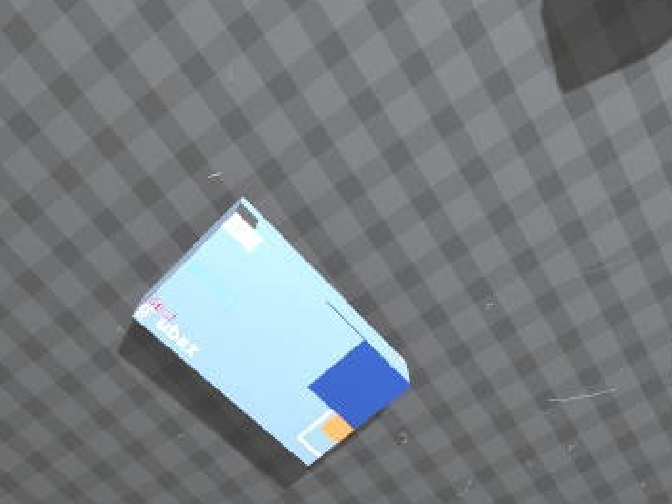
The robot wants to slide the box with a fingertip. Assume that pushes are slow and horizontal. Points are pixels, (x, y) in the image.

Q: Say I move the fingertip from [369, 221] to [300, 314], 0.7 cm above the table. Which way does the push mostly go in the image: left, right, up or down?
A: down

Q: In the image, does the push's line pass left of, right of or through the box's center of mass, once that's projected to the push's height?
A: Through it

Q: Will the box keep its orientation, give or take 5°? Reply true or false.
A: true
